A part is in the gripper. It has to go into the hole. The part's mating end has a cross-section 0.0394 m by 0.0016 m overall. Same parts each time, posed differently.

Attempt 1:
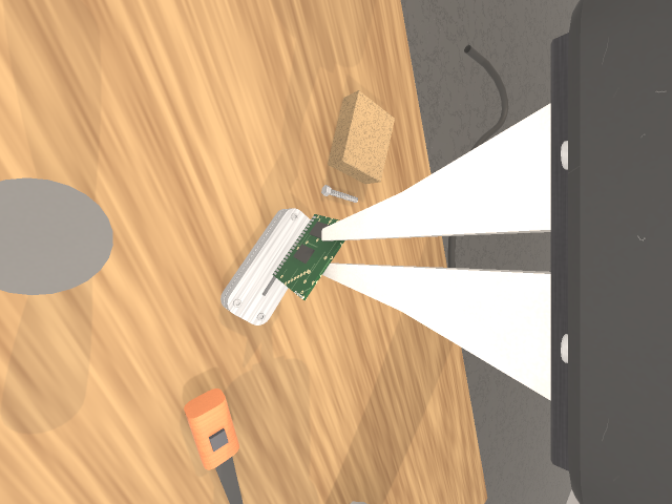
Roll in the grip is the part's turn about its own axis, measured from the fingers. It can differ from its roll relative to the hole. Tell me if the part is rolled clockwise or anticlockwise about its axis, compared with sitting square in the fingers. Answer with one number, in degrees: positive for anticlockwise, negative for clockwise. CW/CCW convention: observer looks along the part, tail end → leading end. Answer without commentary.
-32

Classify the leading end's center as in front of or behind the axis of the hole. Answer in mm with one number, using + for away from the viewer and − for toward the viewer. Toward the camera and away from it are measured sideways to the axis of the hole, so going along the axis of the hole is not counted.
-2.2

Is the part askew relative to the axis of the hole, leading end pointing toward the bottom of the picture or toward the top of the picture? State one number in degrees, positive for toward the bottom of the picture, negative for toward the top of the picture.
-9

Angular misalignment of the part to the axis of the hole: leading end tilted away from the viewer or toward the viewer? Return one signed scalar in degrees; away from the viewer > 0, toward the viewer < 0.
4

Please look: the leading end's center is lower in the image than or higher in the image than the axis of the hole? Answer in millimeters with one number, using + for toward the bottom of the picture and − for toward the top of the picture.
-12.3

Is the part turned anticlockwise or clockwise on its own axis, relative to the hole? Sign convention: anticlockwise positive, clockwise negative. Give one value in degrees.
2

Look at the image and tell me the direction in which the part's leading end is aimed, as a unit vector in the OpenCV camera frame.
[-0.53, -0.22, 0.82]

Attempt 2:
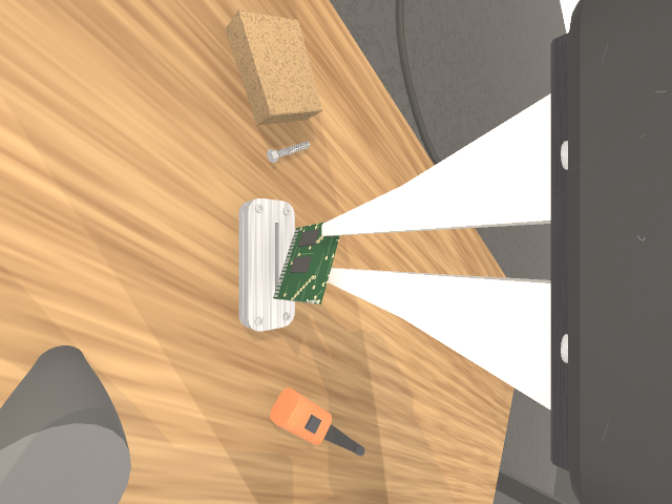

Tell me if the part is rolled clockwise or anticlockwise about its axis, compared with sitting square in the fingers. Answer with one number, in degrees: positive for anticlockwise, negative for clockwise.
-23

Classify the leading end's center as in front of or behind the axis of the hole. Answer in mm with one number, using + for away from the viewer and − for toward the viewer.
2.9

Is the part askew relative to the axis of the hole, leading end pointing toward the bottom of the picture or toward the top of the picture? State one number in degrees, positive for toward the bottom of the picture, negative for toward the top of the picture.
3

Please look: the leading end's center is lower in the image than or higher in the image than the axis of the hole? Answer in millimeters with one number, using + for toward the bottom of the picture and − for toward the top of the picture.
0.8

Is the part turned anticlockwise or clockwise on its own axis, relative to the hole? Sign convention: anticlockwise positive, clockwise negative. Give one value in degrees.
-23

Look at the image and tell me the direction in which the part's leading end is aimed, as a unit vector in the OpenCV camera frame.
[-0.67, 0.06, 0.74]

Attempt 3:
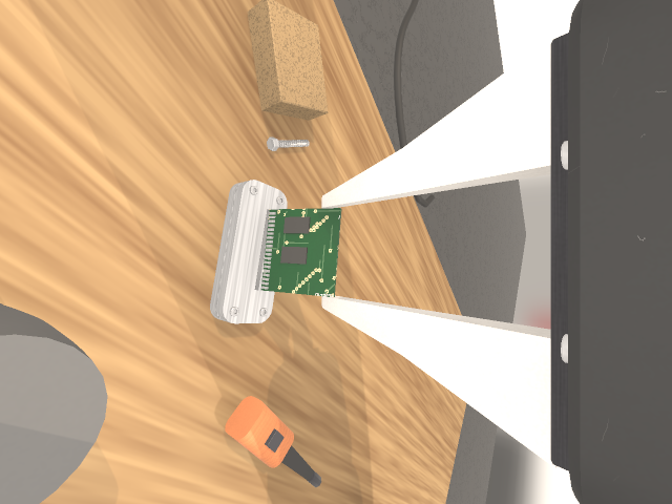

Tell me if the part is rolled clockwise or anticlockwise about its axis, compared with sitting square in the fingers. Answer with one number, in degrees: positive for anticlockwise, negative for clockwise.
-7

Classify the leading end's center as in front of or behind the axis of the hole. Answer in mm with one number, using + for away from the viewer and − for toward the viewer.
0.0

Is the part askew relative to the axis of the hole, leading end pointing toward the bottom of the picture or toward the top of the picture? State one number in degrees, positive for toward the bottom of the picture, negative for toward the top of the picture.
-1

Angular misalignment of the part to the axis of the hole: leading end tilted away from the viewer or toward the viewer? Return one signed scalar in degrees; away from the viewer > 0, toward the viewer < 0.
-18

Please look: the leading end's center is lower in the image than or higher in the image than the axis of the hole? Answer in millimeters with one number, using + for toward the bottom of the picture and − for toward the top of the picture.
0.2

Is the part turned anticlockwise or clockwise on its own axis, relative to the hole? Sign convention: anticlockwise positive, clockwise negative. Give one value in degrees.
2

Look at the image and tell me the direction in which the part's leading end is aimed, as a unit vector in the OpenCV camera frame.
[-0.93, -0.03, 0.36]

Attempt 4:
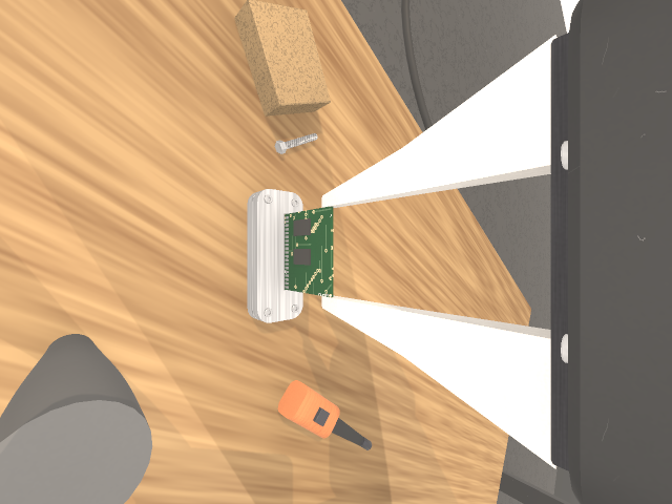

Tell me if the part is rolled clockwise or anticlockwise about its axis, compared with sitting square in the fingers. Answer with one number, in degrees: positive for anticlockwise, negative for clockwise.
0

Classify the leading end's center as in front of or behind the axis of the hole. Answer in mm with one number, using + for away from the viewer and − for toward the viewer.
0.0

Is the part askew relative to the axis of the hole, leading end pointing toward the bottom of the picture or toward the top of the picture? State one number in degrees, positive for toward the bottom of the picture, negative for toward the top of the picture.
0

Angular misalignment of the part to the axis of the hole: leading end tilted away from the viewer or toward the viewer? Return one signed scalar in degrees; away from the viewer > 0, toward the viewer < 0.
0

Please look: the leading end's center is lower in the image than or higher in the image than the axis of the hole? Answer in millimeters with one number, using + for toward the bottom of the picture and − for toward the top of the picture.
0.0

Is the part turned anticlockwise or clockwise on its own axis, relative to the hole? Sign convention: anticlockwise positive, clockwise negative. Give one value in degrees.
0

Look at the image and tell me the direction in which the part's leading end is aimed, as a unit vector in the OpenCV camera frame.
[-0.67, 0.00, 0.74]
